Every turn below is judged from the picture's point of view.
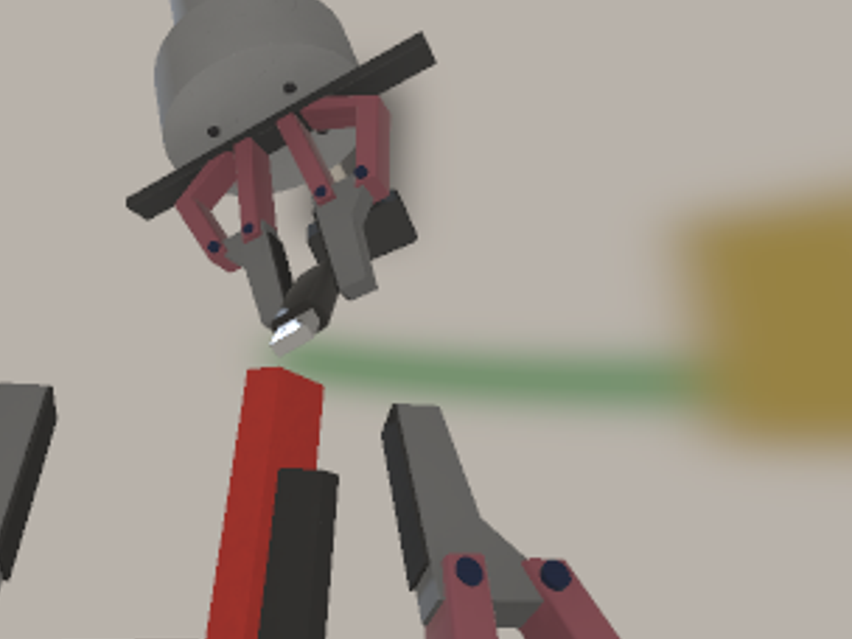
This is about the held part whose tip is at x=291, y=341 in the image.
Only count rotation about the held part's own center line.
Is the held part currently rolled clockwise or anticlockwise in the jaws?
Anticlockwise
